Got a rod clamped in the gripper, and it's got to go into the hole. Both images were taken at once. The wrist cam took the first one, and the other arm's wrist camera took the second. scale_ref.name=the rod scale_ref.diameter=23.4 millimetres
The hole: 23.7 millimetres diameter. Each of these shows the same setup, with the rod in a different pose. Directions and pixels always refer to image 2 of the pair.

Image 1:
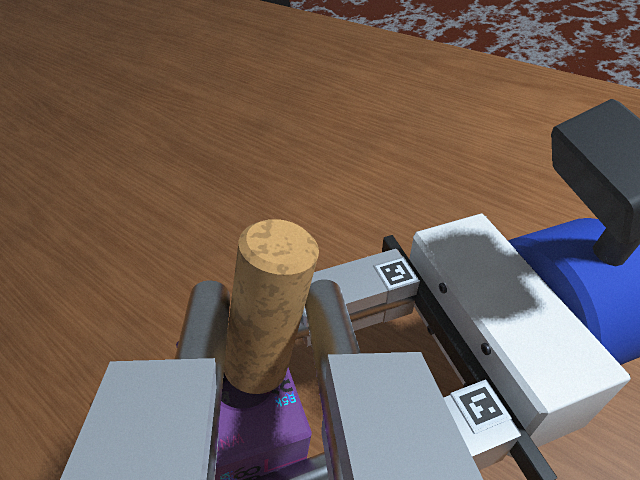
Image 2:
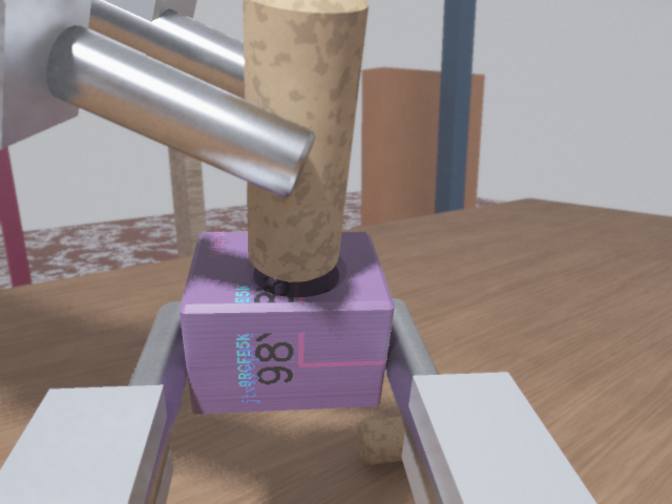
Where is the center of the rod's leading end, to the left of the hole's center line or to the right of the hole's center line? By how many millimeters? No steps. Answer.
left, 0.9 mm
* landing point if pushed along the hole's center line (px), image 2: [293, 275]
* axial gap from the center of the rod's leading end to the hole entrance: 5.6 mm

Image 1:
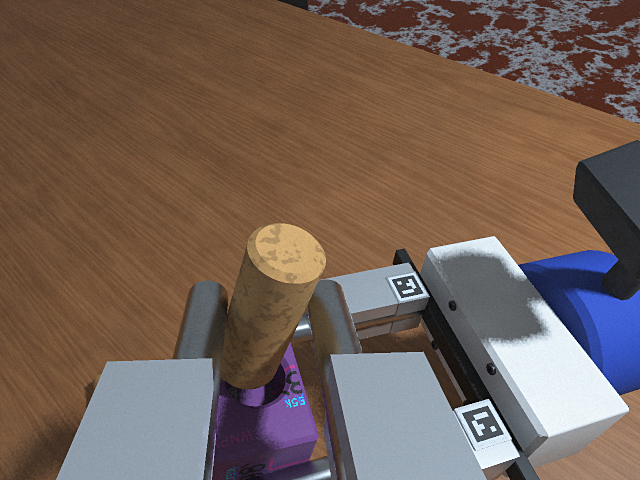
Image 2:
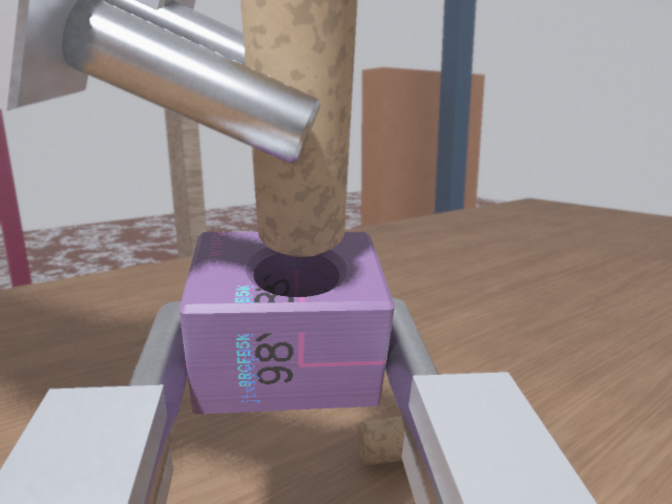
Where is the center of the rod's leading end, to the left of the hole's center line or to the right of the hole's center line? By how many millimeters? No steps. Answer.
right, 1.1 mm
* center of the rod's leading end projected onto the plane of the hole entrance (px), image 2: [300, 259]
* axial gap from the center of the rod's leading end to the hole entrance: 7.8 mm
